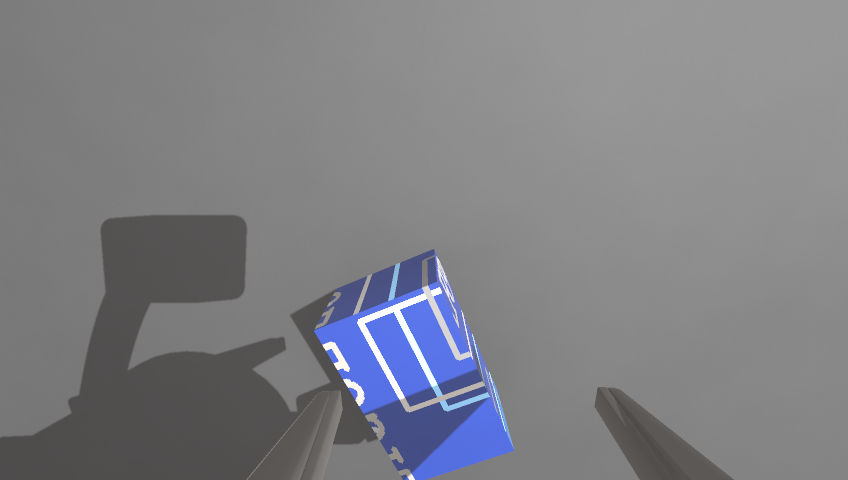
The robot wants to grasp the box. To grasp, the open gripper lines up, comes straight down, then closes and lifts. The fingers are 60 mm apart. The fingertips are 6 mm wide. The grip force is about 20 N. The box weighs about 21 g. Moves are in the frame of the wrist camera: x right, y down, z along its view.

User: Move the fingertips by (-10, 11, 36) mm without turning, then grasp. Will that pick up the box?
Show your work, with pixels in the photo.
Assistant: Open fingertips: (336, 384) and (513, 382)
Their height above the table: 25 mm
Way in: clear.
The fingers overlap it by 5 mm from their tips.
Width at the pads: 45 mm
Once gripped, the pads press on it about 20° from head-on.
Weight: about 21 g
Center of mass: (420, 365), 0 mm horizontally from the middle of where it's gripped
The pads can hold that.
Answer: Yes

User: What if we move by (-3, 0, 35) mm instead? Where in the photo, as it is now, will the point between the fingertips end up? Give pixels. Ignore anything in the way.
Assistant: (447, 350)

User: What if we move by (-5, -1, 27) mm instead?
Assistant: (441, 355)

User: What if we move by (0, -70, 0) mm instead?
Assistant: (468, 101)

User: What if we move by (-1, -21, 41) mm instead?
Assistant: (450, 287)

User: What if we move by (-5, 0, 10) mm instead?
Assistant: (445, 381)
